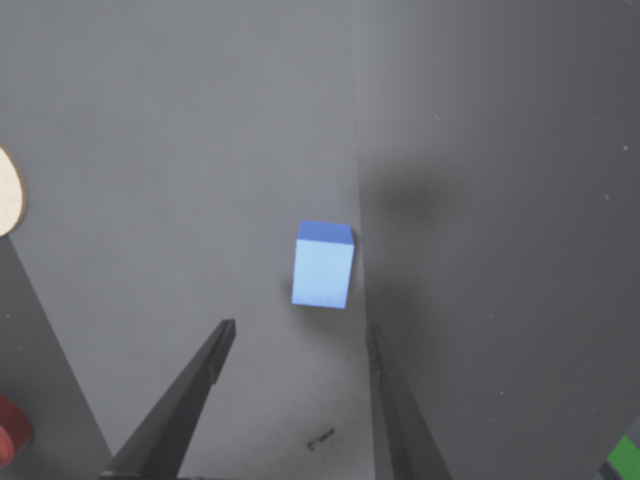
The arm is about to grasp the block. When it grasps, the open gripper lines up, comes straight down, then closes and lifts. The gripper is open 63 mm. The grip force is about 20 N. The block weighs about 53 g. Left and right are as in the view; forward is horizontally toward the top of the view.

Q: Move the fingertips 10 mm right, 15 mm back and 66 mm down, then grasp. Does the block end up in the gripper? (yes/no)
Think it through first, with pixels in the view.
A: Open fingertips: [277, 287] and [368, 289]
Their height above the table: 22 mm
Way in: clear.
The fingers overlap it by 17 mm from their tips.
Width at the pads: 33 mm
Once gripped, the pads press on it head-on.
Weight: about 53 g
Center of mass: [322, 262], 20 mm horizontally from the middle of where it's gripped
The pads can hold that.
Answer: yes

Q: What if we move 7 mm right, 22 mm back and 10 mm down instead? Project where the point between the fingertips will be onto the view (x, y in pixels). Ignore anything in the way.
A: [316, 351]

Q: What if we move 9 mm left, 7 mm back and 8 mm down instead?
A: [284, 329]

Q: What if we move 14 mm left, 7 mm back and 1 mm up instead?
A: [271, 340]

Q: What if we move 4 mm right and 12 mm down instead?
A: [310, 314]
